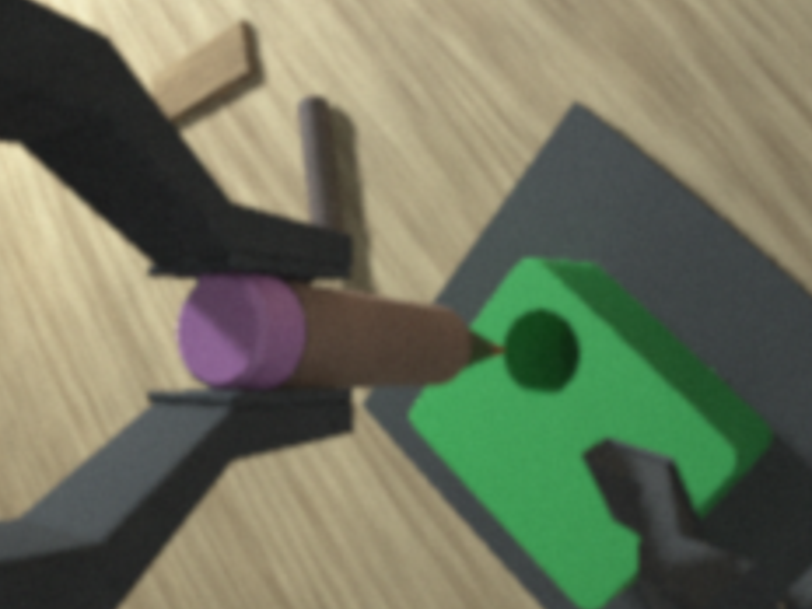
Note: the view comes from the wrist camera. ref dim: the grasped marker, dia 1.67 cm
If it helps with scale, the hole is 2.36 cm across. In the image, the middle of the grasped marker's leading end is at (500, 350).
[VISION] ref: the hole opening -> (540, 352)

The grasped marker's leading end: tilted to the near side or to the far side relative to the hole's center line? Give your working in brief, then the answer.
If it were straight, the grasped marker would be seen about 30° from end-on
It's seen about 22° from end-on
Its back end leans 30 - 22 = 8° to the near side, so its leading end points to the far side
Answer: Far side
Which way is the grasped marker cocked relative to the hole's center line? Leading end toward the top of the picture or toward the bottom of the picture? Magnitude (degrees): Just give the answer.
Down, 4°
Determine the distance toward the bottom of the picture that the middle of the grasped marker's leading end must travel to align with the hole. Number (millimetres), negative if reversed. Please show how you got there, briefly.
Leading end at (500, 350), hole at (540, 352)
Gap along the axis ≈ 22.8 mm
Pushed straight in, it lands at (542, 345)
Its miss has a component of 6.3 px toward the top of the picture
Scale that way ≈ 3.73 px/mm
Offset = 6.3 / 3.73 = 1.7 mm
Answer: 1.7
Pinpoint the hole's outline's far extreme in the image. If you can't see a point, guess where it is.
(502, 356)
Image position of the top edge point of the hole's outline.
(535, 308)
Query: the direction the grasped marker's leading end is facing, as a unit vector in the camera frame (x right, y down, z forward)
[0.42, 0.05, 0.90]
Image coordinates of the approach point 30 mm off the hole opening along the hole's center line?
(483, 359)
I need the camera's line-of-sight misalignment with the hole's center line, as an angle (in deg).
27°
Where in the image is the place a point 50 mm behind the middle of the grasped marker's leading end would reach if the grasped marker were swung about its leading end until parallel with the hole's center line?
(375, 364)
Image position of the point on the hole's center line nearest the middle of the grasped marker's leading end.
(498, 357)
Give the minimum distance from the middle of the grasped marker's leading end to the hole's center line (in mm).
1.9 mm
